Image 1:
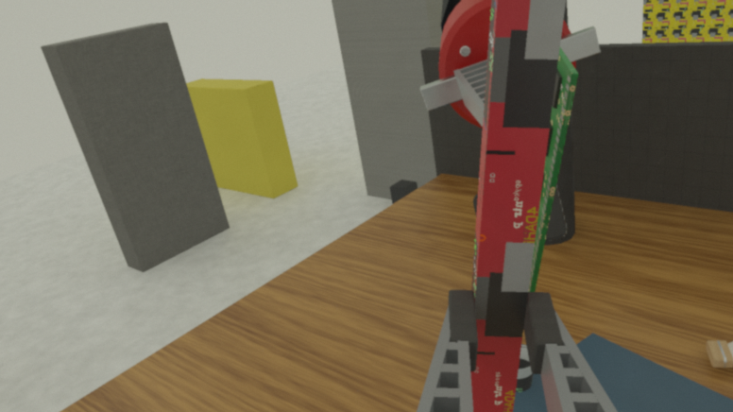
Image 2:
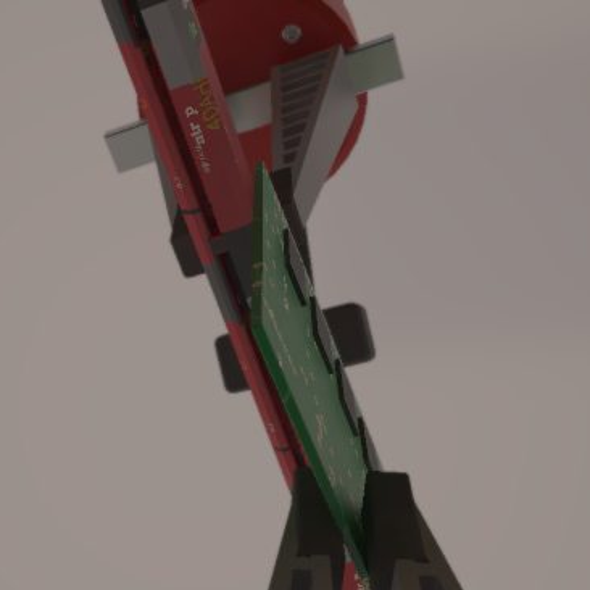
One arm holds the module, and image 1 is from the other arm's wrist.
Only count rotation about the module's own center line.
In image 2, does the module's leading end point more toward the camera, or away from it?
away
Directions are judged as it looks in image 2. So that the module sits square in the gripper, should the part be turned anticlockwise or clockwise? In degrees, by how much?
clockwise, 24°
